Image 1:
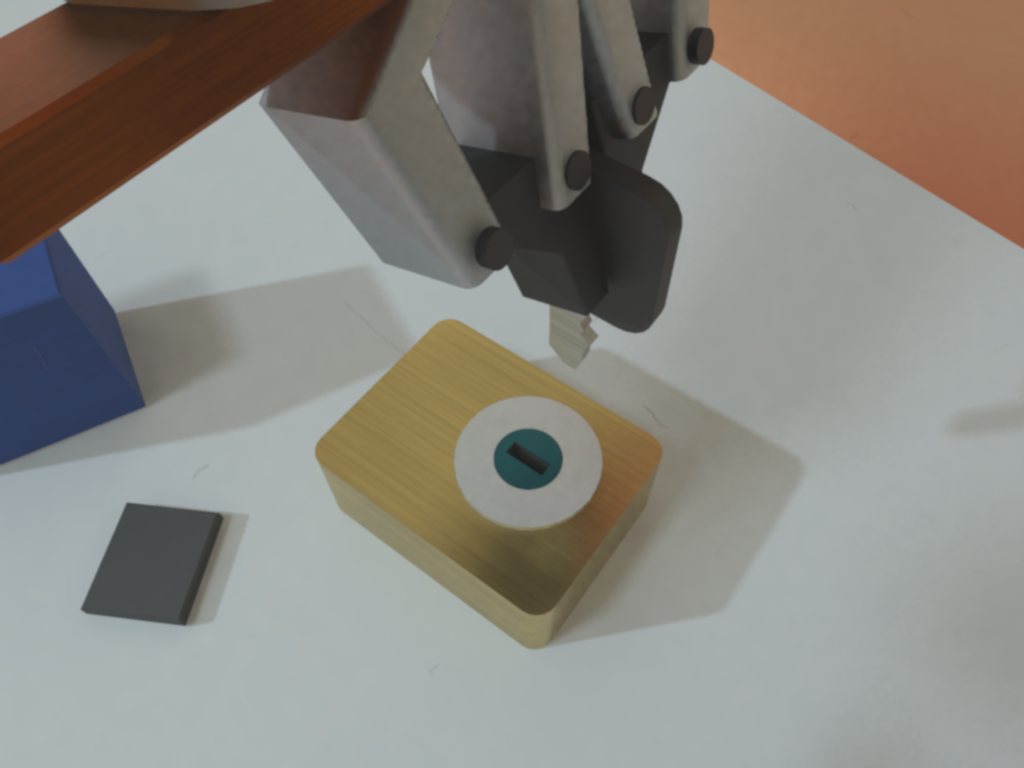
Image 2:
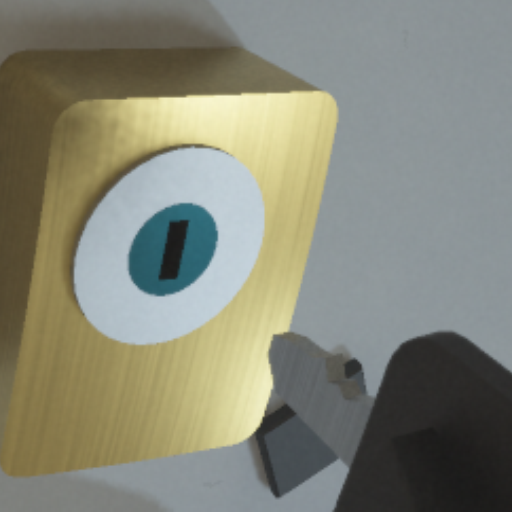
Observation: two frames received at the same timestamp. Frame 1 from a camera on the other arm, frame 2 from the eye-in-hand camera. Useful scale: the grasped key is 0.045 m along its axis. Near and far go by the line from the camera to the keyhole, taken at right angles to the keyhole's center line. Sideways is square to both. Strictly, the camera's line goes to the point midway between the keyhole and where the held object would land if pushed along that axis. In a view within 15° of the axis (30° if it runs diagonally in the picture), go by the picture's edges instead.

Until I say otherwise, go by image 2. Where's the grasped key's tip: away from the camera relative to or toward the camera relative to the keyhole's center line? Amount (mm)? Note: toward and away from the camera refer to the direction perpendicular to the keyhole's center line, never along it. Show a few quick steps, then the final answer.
Image 2: tip at (278, 343), keyhole at (173, 250)
Image 1: tip at (573, 360), keyhole at (528, 458)
Let g be the gap along the axis, d the offset away from image 2's camera, and s the offset downward in image 2
s ≈ -1.1 mm
In image 2 it looks 16.2 mm out along the axis: 0.64 g + 0.77 d = 16.2
In image 1 it looks 7.5 mm across the axis (right is positive): -0.97 d - 0.25 s = 7.5
Solving: g = 34.3 mm, d = -7.4 mm
Final answer: 7.4 mm toward
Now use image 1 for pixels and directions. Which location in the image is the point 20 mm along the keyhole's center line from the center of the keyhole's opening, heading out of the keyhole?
(529, 407)
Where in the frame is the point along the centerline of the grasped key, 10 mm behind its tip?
(575, 326)
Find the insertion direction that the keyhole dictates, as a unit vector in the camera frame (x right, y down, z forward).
[0.01, 0.55, 0.84]
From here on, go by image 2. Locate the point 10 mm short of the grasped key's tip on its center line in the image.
(329, 390)
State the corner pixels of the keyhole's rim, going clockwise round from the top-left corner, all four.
(169, 221), (189, 219), (177, 278), (157, 280)
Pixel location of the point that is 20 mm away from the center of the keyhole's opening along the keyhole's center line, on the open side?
(242, 320)
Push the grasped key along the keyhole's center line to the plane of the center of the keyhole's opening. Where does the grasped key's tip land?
(150, 216)
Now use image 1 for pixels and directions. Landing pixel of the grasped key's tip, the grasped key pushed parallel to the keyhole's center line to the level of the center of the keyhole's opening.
(564, 455)
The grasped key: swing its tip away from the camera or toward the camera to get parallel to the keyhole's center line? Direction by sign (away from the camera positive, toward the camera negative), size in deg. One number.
-2
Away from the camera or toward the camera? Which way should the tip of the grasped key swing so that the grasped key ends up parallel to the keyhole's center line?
toward
